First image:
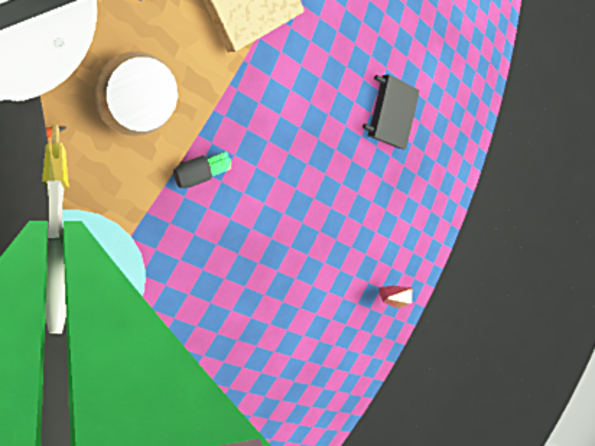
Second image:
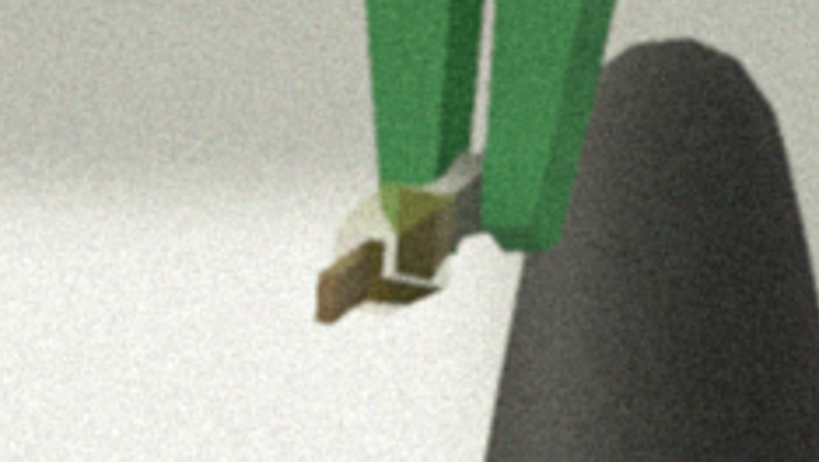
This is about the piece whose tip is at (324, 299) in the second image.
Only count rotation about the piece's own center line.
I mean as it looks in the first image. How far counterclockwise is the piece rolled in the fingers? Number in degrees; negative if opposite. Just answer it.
+12
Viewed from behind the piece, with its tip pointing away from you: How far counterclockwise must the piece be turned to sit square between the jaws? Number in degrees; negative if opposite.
-12
